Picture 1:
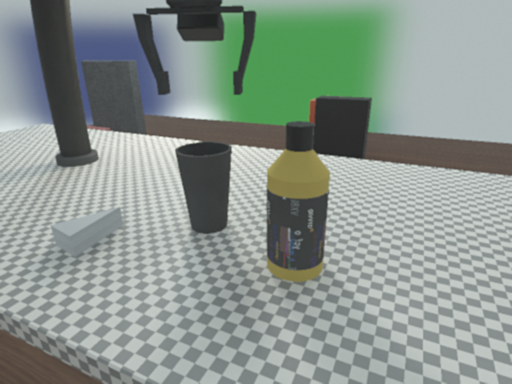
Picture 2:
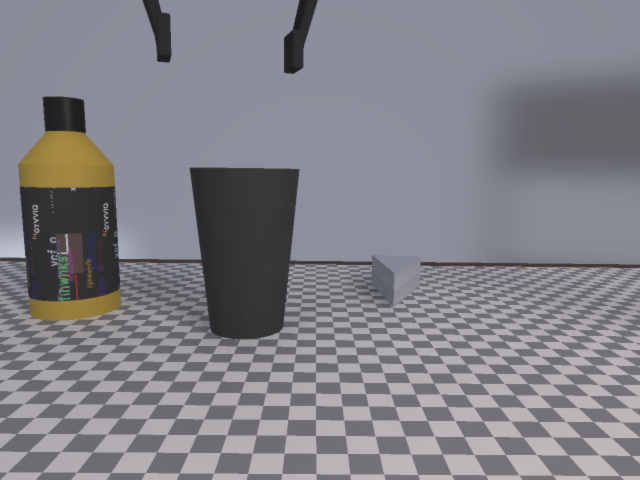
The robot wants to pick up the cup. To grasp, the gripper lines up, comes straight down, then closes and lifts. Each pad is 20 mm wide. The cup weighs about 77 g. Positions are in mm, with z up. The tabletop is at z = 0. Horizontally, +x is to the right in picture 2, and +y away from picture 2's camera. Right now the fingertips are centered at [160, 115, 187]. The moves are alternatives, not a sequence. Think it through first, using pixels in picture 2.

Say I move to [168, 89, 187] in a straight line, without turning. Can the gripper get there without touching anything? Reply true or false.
Path of the gripper's tip: [231, 64] to [237, 55]
Height above the table: 187 mm to 187 mm
Nothing is in the way.
Answer: true

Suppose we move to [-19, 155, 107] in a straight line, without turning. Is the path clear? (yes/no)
Path of the gripper's tip: [231, 64] to [22, 175]
Height above the table: 187 mm to 107 mm
After 99 mm, a finger hits the bottle at [57, 96].
Answer: no

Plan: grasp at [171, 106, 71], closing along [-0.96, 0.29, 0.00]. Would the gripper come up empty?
Open fingertips: [197, 227] and [301, 232]
Their height above the table: 71 mm
Way in: clear.
The fingers overlap it by 44 mm from their tips.
Width at the pads: 71 mm
Once gripped, the pads press on it about 5° from head-on.
Weight: about 77 g
Center of mass: [246, 251], 4 mm horizontally from the middle of where it's gripped
The pads can hold that.
Answer: No.
